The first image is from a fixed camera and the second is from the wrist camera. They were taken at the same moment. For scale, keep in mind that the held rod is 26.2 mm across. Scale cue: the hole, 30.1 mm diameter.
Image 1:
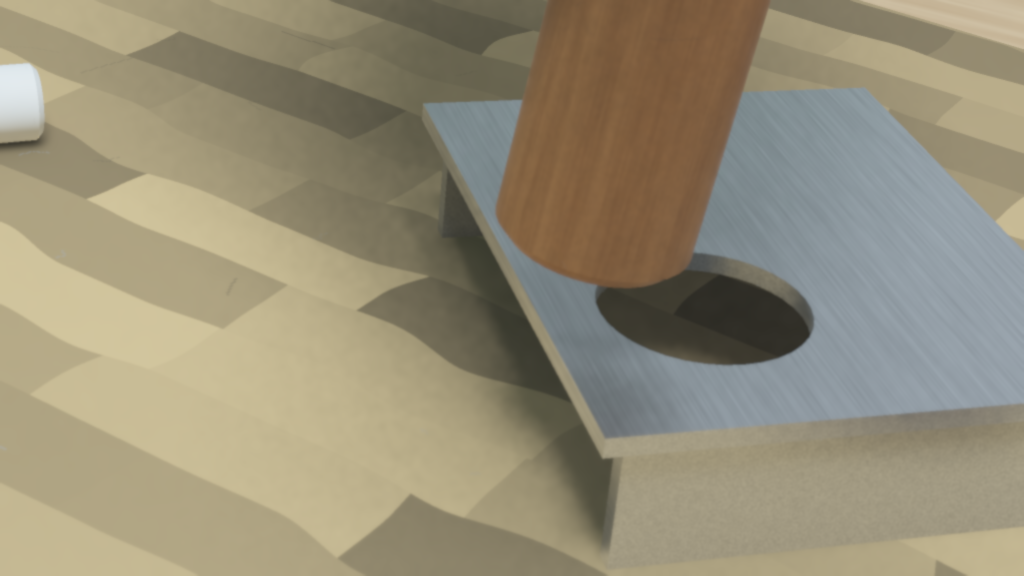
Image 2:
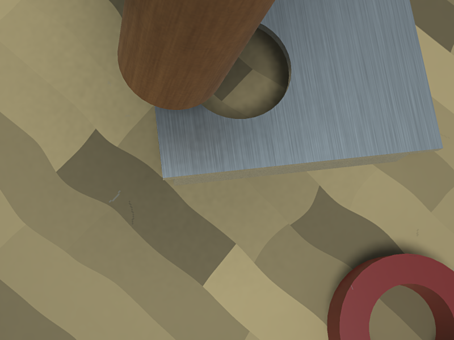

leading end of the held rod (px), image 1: (590, 243)
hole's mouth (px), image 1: (704, 306)
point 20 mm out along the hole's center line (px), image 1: (725, 175)
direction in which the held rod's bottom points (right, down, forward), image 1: [-0.22, 0.85, 0.47]
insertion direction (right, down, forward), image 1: [-0.09, 0.86, 0.50]
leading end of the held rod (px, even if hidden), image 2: (171, 62)
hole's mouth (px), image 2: (237, 66)
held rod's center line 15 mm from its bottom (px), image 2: (181, 33)
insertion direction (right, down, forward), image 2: [-0.11, 0.22, 0.97]
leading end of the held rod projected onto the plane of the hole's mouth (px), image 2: (170, 81)
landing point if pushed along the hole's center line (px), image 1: (579, 325)

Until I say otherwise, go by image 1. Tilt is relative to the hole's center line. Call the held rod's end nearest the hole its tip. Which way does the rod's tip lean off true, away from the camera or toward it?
Toward

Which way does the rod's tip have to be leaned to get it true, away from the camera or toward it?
Away

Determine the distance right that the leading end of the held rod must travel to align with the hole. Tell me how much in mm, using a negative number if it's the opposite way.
16.2

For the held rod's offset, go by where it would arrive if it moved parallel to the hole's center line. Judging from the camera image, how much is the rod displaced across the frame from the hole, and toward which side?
16.2 mm toward the left

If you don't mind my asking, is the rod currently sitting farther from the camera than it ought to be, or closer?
closer
